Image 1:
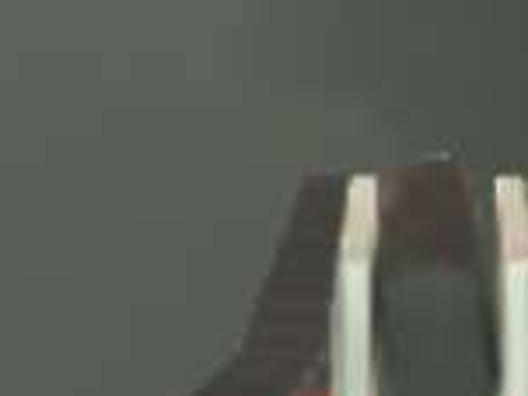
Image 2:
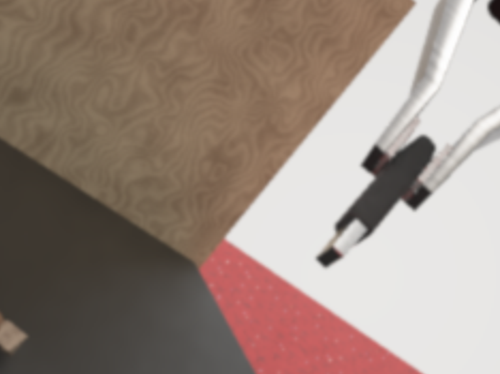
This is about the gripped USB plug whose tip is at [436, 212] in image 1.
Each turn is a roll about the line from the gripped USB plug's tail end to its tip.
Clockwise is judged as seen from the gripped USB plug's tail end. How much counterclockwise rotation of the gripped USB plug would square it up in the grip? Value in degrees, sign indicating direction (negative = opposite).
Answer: -9
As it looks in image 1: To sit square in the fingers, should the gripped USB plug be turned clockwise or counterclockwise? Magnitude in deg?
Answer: 9° clockwise
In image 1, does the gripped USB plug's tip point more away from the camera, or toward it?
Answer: away
